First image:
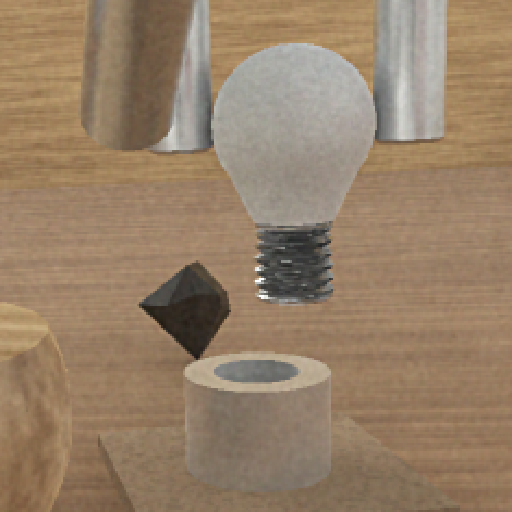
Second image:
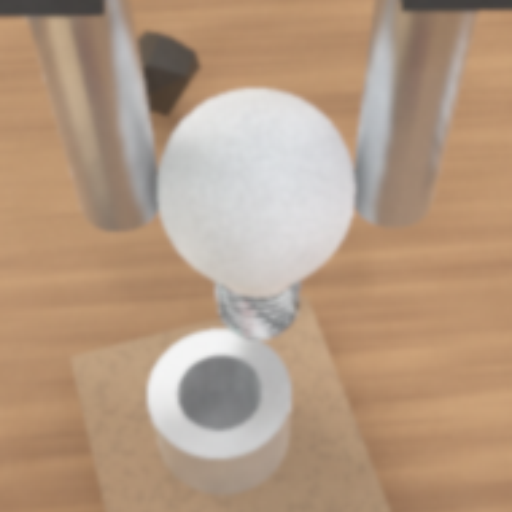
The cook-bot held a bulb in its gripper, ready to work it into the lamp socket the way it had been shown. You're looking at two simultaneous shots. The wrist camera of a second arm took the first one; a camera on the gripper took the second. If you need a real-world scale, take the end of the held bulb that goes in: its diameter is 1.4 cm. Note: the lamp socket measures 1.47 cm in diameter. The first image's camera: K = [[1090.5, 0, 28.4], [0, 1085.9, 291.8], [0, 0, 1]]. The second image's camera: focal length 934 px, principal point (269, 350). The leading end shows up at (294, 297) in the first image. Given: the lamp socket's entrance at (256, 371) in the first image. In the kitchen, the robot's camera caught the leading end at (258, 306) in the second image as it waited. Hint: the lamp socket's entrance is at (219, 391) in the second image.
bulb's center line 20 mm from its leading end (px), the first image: (292, 185)
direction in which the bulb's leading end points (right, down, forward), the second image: [0.00, 0.49, 0.87]
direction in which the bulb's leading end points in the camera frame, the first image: [0.06, 0.98, 0.20]
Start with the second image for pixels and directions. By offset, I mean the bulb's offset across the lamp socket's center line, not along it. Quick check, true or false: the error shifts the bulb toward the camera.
False
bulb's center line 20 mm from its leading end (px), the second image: (257, 236)
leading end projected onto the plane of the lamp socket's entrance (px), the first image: (294, 354)
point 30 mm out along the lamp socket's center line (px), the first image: (253, 198)
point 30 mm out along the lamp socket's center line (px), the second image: (210, 299)
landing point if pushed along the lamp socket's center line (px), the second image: (259, 337)
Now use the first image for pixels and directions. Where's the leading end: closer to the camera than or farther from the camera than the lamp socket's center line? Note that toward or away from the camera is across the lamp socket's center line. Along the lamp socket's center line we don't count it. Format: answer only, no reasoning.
farther
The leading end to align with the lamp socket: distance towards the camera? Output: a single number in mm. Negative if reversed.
10.8
